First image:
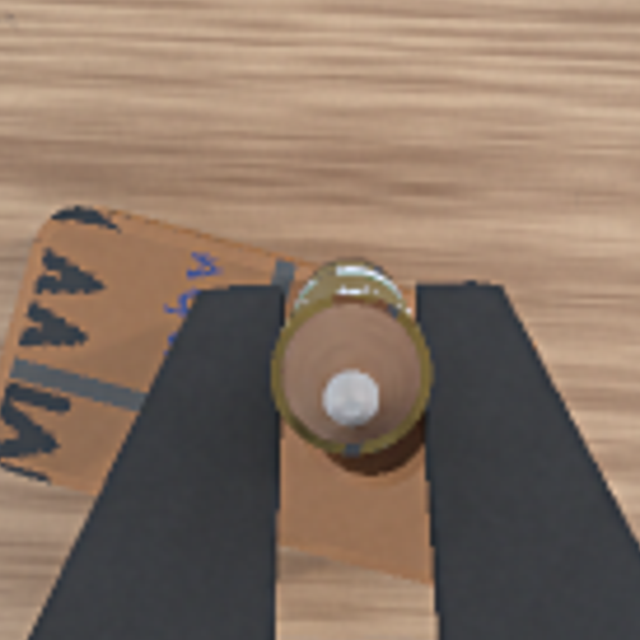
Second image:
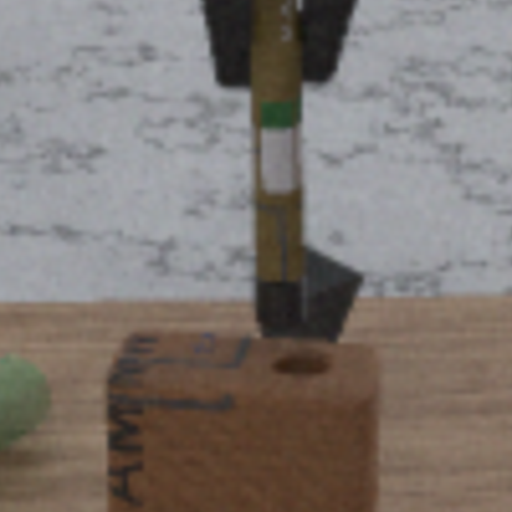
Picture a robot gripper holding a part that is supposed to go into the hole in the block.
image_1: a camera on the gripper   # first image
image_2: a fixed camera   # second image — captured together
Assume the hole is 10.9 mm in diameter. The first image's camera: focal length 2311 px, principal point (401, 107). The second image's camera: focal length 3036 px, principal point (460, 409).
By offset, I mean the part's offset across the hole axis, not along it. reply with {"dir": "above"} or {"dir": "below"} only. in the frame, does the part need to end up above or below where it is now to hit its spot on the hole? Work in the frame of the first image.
{"dir": "below"}
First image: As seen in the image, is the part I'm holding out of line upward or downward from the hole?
upward
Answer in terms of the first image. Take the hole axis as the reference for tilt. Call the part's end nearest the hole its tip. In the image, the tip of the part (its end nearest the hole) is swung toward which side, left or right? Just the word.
right
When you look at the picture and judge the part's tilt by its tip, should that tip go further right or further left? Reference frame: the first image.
The tip should go further left.
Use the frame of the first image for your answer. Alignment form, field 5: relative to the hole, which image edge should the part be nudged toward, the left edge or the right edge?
Right edge
